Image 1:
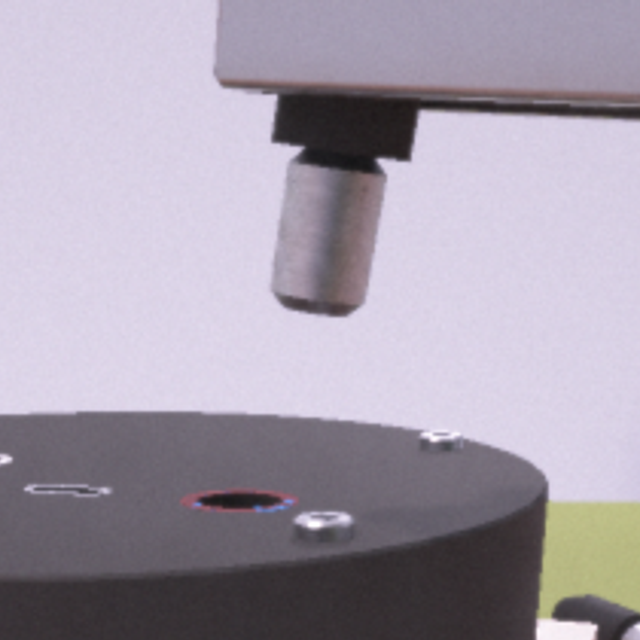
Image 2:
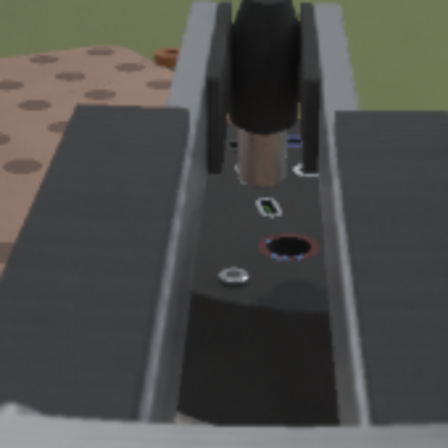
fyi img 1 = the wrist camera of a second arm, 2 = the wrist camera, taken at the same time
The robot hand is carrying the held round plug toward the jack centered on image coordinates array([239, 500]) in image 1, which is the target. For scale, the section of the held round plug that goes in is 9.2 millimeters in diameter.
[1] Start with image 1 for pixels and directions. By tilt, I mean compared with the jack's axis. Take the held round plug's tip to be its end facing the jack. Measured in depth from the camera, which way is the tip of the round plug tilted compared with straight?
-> Away from the camera
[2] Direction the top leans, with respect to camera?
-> Toward the camera.
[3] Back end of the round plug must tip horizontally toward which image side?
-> Left
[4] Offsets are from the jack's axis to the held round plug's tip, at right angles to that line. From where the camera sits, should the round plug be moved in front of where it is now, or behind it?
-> behind
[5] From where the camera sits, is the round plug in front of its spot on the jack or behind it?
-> in front
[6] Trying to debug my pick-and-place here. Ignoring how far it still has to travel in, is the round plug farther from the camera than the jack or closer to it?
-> Closer
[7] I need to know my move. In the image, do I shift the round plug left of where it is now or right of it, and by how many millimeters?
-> Left of it, 7.5 mm
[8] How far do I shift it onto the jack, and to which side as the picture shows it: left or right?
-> 7.5 mm to the left
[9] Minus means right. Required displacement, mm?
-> 7.5 mm
